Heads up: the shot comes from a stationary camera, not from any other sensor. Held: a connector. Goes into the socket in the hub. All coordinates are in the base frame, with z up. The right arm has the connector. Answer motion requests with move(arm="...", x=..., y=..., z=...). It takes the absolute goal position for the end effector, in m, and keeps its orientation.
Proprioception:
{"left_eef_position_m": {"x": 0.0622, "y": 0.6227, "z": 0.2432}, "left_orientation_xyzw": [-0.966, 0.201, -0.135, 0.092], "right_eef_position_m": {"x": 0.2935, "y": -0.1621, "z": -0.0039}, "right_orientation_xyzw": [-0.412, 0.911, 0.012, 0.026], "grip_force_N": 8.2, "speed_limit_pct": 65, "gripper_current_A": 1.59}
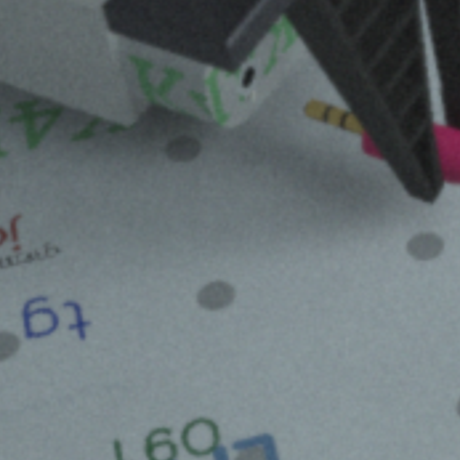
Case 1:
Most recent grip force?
8.2 N
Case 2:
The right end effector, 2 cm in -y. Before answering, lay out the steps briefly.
Now at {"x": 0.2935, "y": -0.1621, "z": -0.0039}
Move by {"x": 0.0000, "y": -0.0200, "z": 0.0000}
x: 0.2935 + 0.0000 = 0.2935
y: -0.1621 - 0.0200 = -0.1821
z: -0.0039 + 0.0000 = -0.0039
Final answer: move(arm="right", x=0.2935, y=-0.1821, z=-0.0039)
